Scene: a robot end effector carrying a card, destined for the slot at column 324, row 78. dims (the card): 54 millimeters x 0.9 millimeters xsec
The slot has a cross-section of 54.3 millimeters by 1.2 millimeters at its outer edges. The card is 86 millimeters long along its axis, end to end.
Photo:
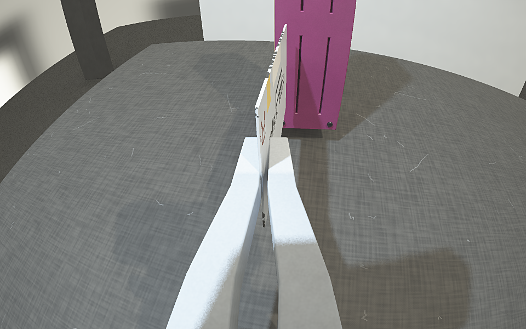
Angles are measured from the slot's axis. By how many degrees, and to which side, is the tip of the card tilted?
6° to the right
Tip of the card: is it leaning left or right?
Right.
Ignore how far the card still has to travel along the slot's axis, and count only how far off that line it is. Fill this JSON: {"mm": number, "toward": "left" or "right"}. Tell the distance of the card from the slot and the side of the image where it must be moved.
{"mm": 22, "toward": "right"}
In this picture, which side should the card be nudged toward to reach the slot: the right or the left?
It should be nudged toward the right.
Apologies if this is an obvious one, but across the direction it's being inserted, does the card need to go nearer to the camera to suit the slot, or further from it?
further
